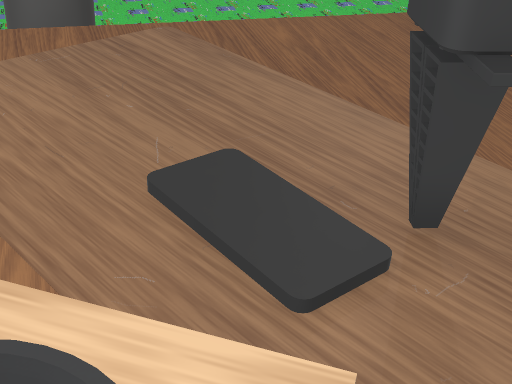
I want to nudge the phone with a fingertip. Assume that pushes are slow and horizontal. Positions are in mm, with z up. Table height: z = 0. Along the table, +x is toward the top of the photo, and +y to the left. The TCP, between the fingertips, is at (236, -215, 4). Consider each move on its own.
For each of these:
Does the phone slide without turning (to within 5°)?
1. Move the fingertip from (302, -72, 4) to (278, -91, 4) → Yes.
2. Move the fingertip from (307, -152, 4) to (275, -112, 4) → No.
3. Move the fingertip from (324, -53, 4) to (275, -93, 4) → Yes.
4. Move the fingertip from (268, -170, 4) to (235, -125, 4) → Yes.
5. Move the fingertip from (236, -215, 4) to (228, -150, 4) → No.
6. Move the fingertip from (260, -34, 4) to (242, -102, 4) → No.
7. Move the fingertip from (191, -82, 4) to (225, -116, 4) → Yes.
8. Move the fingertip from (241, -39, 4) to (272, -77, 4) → No.
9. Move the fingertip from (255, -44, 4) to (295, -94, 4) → No.
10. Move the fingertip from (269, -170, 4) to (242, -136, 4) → Yes.
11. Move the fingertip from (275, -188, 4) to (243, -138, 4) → Yes.
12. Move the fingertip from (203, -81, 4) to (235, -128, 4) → Yes.
